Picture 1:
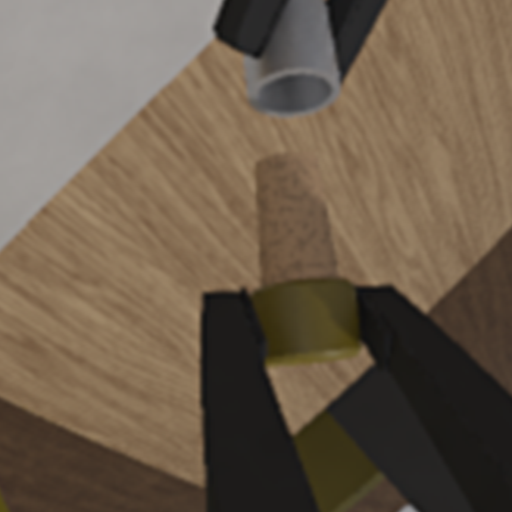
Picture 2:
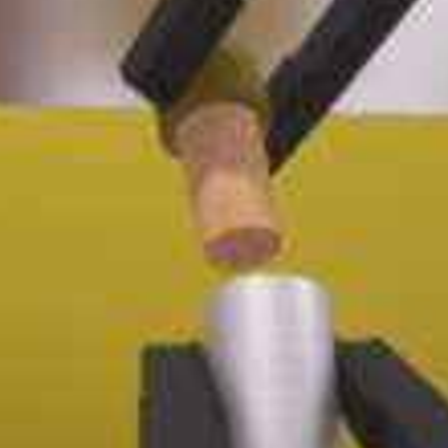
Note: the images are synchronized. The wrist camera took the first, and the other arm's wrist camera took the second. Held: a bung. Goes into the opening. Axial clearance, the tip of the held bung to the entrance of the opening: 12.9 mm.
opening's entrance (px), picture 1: [294, 94]
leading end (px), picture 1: [286, 162]
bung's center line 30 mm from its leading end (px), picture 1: [303, 310]
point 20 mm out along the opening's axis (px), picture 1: [306, 183]
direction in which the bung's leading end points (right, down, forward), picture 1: [-0.06, -0.94, 0.34]
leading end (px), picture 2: [243, 249]
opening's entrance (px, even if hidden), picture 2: [266, 305]
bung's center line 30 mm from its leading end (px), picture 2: [212, 111]
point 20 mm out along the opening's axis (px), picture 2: [259, 195]
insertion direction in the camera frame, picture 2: [-0.06, 0.81, -0.58]
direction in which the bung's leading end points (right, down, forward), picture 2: [0.06, 0.77, -0.63]
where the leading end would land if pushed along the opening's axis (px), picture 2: [247, 320]
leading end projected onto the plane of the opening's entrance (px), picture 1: [279, 107]
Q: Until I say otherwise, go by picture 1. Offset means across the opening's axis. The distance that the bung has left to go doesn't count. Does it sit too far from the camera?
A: Yes.
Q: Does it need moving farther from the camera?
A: No.
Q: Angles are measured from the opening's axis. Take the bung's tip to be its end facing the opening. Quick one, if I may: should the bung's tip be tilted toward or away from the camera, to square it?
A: Away
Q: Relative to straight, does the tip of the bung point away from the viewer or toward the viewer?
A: toward
